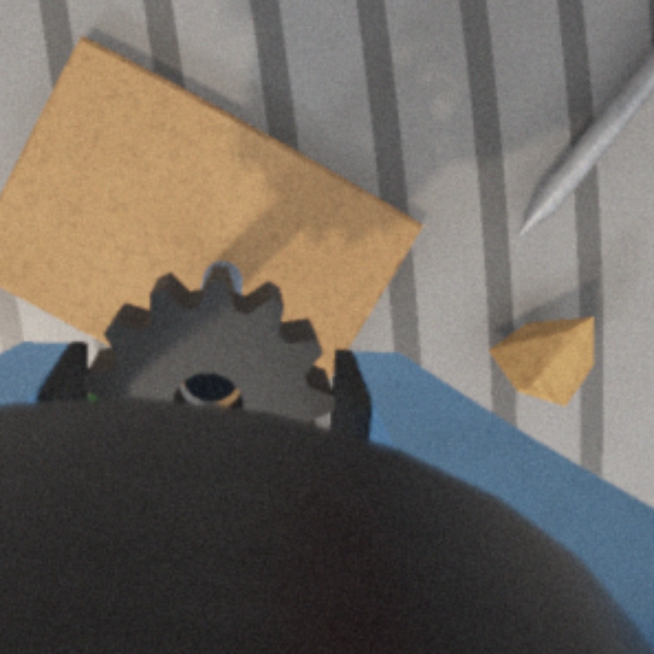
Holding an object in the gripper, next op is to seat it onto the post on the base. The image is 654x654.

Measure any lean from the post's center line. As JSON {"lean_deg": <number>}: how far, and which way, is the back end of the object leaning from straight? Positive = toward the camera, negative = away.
{"lean_deg": 3}
